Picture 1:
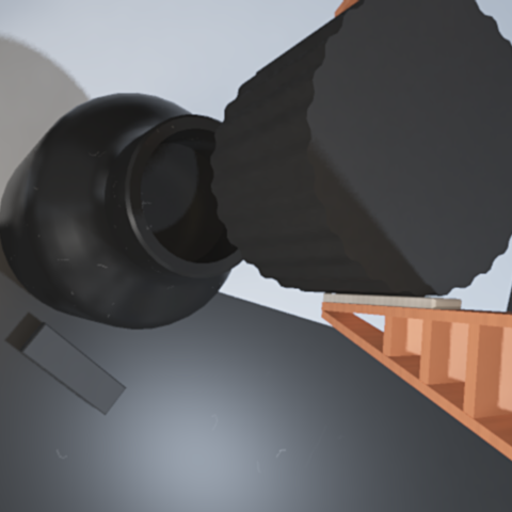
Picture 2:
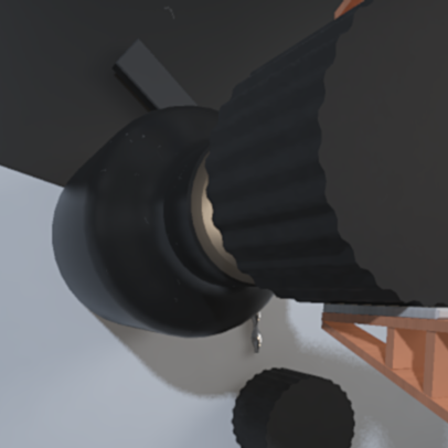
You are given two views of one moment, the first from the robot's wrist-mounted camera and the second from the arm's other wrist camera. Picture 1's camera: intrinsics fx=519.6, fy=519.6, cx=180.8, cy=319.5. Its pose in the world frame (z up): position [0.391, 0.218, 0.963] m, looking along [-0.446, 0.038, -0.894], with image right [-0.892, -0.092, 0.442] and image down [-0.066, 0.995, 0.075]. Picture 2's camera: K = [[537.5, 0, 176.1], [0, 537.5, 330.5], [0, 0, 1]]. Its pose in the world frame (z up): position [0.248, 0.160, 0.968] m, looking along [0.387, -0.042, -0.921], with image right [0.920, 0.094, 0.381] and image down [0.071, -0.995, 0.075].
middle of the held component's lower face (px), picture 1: (313, 177)
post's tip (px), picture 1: (202, 197)
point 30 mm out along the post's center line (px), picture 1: (267, 178)
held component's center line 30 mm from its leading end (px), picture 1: (424, 146)
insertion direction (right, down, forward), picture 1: [-0.44, -0.07, 0.89]
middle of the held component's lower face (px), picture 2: (308, 184)
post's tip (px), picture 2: (260, 207)
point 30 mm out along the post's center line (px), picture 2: (330, 189)
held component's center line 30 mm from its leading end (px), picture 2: (431, 151)
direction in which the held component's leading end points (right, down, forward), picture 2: [-0.44, -0.07, 0.90]
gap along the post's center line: 34.2 mm
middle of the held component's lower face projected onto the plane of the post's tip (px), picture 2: (231, 206)
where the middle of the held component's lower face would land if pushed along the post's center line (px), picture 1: (231, 198)

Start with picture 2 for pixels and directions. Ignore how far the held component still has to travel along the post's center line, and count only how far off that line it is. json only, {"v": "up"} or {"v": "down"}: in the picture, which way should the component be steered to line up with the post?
{"v": "down"}

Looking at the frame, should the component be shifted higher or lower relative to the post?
Lower

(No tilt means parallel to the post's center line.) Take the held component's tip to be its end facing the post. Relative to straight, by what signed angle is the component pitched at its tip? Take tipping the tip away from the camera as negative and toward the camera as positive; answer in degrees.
+3.5°

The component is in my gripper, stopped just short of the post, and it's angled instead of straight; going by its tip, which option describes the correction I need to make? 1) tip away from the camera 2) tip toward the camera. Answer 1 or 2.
1

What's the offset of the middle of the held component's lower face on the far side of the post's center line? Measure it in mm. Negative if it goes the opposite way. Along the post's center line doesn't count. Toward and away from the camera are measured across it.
-8.8
